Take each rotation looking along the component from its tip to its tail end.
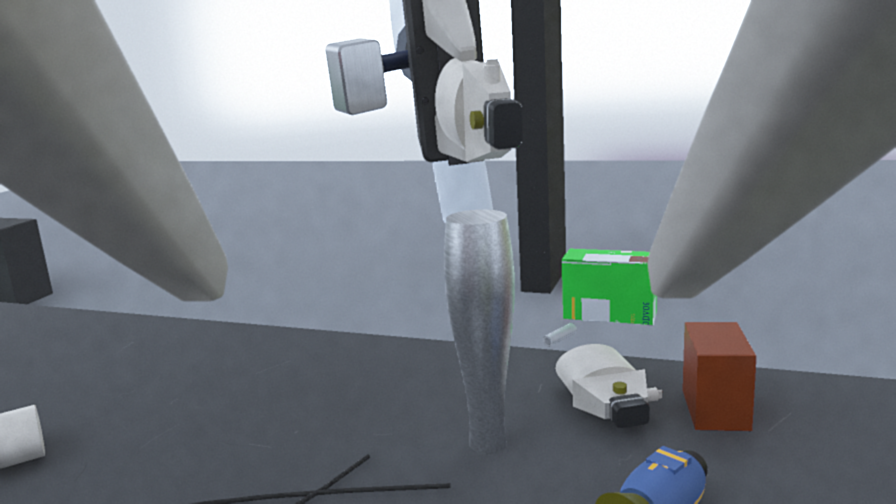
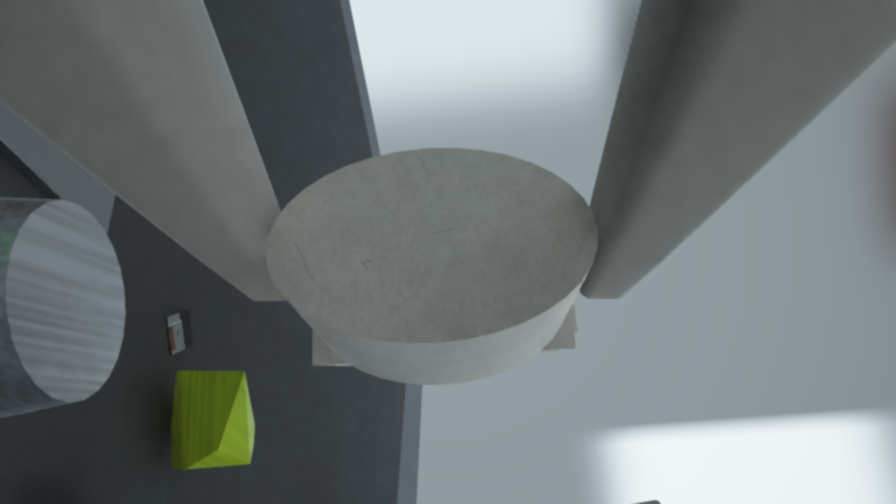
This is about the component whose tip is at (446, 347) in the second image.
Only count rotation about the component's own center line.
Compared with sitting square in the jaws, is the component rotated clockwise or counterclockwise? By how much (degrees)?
Clockwise, 3°
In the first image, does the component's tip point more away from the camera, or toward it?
Toward
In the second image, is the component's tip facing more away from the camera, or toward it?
Away
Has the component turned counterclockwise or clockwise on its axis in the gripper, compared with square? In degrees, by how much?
Clockwise, 3°
